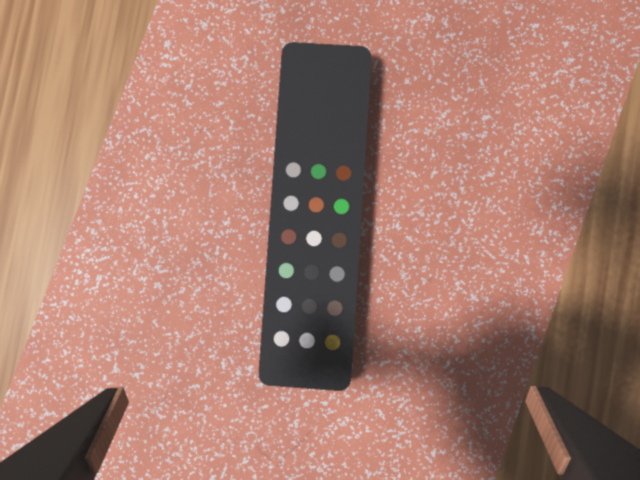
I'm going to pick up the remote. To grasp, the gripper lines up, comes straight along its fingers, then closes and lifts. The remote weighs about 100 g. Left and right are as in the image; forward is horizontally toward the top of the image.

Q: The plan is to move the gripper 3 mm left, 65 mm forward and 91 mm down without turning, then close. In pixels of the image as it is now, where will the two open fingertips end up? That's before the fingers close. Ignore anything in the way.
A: (213, 189) and (429, 187)

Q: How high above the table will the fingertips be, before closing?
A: 27 mm

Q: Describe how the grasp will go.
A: The fingers miss it, and close on air.
